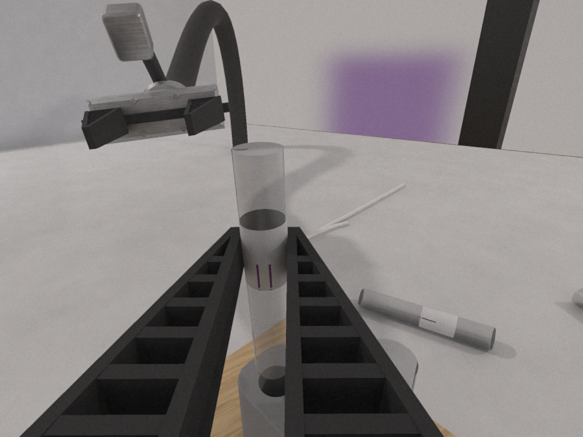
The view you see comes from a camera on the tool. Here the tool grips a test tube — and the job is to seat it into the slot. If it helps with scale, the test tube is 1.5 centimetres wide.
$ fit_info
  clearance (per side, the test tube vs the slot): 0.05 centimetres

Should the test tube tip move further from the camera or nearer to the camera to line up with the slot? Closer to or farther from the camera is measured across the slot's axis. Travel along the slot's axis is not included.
further
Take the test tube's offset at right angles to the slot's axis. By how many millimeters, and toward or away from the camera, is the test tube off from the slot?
2 mm toward the camera.
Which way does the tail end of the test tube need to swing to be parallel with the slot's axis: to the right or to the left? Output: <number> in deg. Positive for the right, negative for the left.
1
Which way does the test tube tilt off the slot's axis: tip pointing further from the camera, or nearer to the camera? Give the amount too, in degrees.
further, 3°
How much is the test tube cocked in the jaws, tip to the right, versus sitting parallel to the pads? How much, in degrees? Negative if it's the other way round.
1
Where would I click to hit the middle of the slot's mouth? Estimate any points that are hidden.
[276, 380]
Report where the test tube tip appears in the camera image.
[273, 364]
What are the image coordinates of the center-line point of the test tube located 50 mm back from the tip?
[266, 265]
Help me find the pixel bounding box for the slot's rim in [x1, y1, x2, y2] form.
[258, 365, 294, 397]
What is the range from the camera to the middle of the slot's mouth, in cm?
15.6 cm
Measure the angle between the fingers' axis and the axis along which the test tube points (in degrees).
90°
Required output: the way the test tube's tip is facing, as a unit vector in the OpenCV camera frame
[0.02, 0.89, 0.46]
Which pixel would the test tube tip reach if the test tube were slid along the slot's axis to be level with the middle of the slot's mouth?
[274, 385]
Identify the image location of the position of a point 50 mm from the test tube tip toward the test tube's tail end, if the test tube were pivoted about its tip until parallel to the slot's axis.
[269, 260]
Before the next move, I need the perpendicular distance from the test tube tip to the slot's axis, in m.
0.002 m
